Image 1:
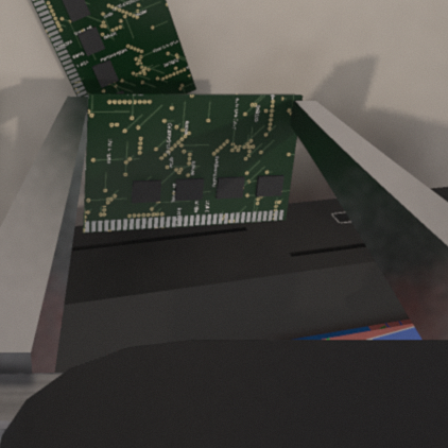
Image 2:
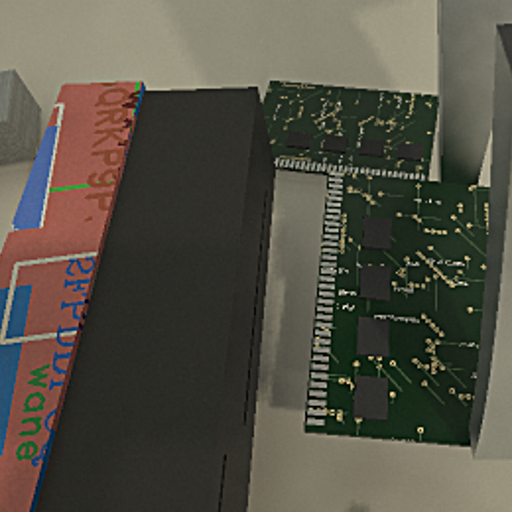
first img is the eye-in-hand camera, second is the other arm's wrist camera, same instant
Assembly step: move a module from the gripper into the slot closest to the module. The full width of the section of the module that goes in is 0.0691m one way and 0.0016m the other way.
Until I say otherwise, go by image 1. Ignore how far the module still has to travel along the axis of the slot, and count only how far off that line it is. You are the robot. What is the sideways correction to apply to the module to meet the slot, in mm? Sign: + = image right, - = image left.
-10 mm
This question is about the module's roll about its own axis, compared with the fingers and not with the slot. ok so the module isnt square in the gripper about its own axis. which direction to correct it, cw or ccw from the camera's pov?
cw
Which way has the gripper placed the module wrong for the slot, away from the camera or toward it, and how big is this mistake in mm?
Toward the camera, 12 mm.
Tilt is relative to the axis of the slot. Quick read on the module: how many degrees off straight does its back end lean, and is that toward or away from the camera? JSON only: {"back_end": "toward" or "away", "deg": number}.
{"back_end": "away", "deg": 8.8}
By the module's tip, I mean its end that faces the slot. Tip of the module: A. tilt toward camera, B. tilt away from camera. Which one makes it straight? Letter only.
B
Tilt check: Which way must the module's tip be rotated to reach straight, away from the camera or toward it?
The tip must be rotated 8.8° away from the camera.
